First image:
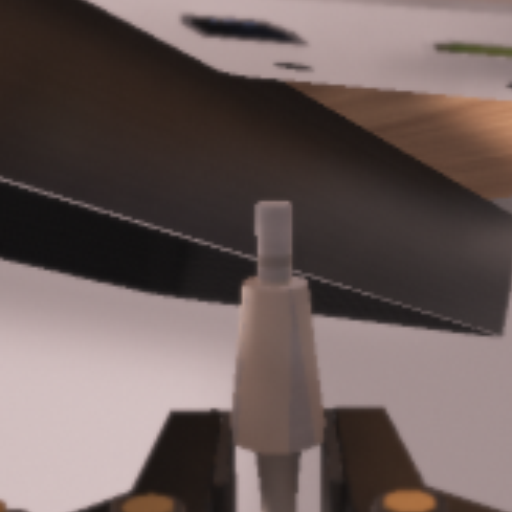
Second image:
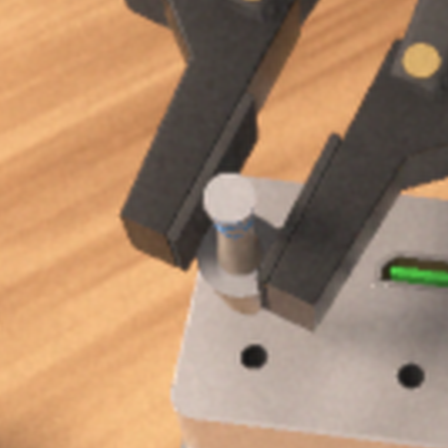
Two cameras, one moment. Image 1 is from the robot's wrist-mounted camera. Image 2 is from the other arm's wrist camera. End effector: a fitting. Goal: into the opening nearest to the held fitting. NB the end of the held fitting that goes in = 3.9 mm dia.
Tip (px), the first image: (273, 203)
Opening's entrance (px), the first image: (293, 66)
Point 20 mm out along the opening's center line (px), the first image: (271, 255)
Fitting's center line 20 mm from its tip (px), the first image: (276, 379)
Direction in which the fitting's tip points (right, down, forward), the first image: [-0.01, -0.92, -0.39]
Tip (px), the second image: (249, 304)
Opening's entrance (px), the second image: (254, 357)
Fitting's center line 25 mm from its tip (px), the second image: (241, 258)
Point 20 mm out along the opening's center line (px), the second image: (242, 298)
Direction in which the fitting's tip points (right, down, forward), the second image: [-0.07, 0.29, 0.95]
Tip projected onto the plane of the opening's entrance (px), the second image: (257, 345)
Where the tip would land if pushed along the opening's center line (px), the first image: (290, 63)

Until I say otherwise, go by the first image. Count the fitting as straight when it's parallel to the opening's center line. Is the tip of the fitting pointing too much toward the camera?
Yes

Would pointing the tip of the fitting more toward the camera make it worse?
Yes

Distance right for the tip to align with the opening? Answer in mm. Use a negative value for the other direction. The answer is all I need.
+0.4

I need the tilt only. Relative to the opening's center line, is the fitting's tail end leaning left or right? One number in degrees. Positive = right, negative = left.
+8

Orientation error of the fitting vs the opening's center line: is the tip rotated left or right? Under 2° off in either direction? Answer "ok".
Left

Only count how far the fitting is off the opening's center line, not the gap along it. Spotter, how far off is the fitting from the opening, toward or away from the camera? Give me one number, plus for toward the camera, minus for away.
+2.0 mm
